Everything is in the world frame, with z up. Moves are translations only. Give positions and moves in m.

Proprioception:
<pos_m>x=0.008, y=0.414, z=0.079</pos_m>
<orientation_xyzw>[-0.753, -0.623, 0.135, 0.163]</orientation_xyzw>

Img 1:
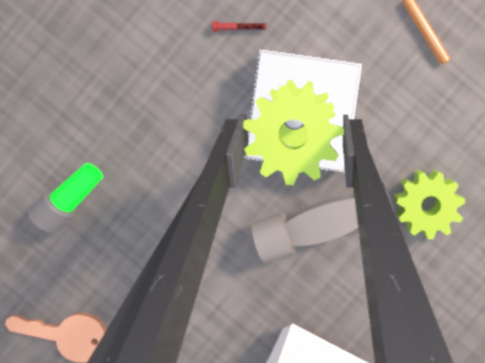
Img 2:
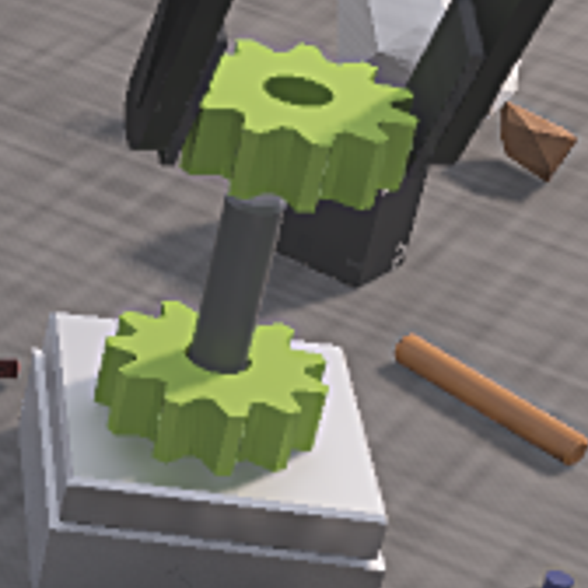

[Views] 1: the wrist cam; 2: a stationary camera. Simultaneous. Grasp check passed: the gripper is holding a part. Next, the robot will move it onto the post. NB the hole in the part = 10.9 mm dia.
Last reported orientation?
[-0.753, -0.623, 0.135, 0.163]
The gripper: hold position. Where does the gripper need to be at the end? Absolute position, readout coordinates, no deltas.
x=0.008, y=0.414, z=0.079
